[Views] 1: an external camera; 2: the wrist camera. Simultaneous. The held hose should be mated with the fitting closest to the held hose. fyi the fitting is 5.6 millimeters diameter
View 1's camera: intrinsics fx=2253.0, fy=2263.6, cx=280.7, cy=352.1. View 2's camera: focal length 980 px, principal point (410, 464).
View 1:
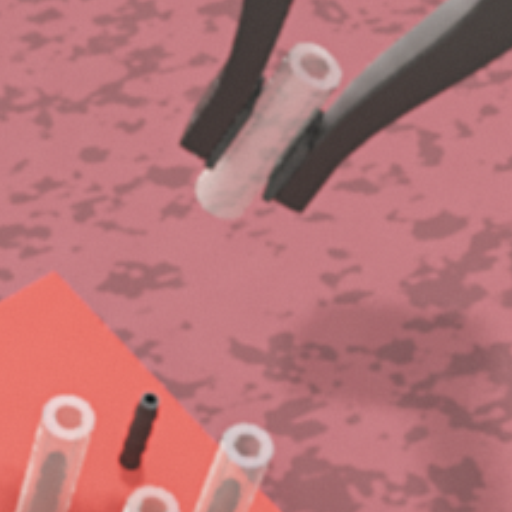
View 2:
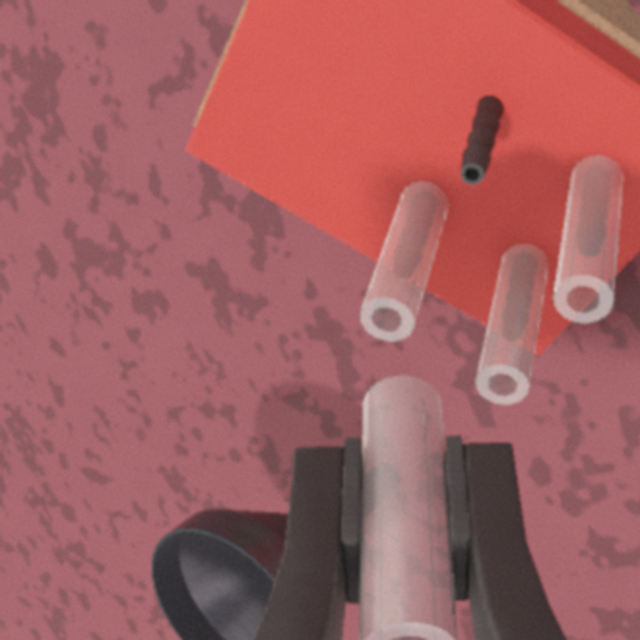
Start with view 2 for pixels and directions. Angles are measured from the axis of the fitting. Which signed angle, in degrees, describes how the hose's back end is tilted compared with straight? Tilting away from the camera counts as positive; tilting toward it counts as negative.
-7°
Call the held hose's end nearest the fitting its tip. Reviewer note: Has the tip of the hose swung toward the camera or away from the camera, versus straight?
The tip has swung 7° away from the camera.
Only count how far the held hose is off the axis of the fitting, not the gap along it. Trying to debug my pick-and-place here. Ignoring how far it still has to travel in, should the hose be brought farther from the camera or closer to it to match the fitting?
Farther
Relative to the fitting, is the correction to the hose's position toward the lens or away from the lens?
Away from the lens
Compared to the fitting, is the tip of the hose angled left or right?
Left.
